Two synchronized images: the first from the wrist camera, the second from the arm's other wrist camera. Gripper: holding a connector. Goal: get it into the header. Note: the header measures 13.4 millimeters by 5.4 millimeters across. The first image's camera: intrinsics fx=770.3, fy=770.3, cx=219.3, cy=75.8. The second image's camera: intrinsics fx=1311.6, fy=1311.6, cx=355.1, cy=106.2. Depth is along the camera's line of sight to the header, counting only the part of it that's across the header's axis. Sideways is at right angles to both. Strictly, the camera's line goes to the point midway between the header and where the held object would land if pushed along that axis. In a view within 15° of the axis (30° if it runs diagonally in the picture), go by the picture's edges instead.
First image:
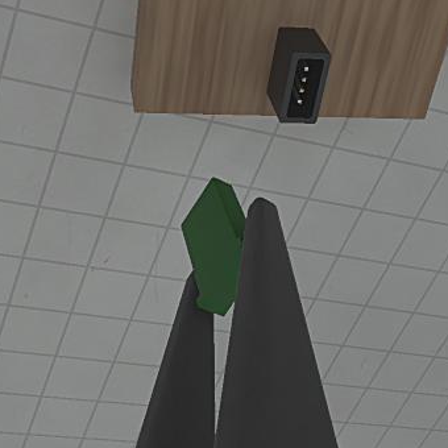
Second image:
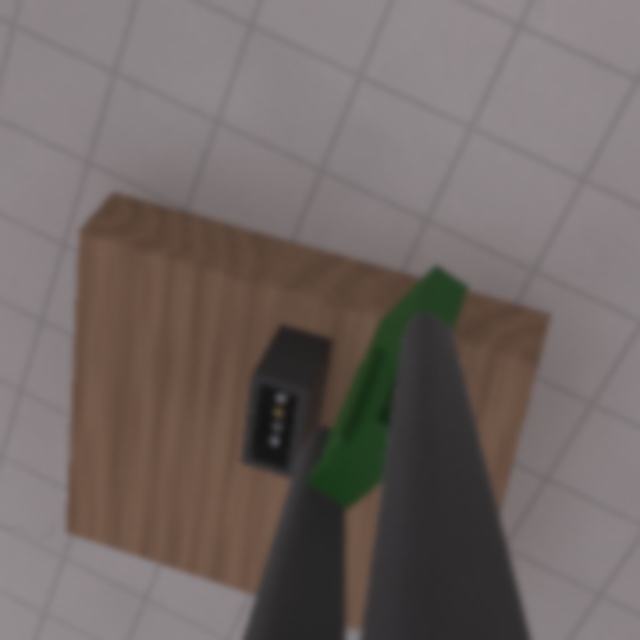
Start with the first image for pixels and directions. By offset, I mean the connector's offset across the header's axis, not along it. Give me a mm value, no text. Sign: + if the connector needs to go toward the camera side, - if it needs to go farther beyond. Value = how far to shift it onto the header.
17.3
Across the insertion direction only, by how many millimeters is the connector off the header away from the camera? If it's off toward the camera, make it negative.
+17.3 mm
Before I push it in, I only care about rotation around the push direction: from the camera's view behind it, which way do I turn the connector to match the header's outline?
Counterclockwise
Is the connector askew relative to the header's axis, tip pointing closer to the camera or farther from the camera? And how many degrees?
7° farther
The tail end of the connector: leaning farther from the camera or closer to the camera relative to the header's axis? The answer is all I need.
closer
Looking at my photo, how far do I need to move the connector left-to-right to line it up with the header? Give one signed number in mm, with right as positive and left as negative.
+26.8 mm
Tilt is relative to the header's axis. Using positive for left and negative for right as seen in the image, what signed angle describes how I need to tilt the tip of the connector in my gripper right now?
-4°
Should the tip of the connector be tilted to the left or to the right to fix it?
The tip should be tilted to the right.
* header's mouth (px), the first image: [305, 89]
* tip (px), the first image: [206, 205]
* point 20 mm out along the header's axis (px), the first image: [336, 147]
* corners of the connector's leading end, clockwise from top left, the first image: [212, 175], [232, 185], [199, 234], [179, 225]
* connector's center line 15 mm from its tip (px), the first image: [220, 246]
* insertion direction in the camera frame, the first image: [-0.17, -0.49, 0.85]
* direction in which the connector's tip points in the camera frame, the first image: [-0.20, -0.36, 0.91]
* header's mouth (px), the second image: [273, 427]
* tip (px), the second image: [423, 302]
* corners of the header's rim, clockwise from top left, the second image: [259, 382], [298, 394], [287, 470], [249, 459]
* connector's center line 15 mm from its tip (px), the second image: [389, 392]
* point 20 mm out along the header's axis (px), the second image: [219, 533]
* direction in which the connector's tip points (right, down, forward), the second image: [0.29, -0.54, 0.79]
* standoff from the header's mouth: 1.7 mm
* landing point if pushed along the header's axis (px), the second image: [427, 295]
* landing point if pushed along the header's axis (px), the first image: [204, 200]
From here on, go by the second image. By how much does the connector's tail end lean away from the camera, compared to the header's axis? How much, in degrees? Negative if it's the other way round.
8
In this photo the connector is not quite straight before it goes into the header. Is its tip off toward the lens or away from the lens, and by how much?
Toward the lens, 8°
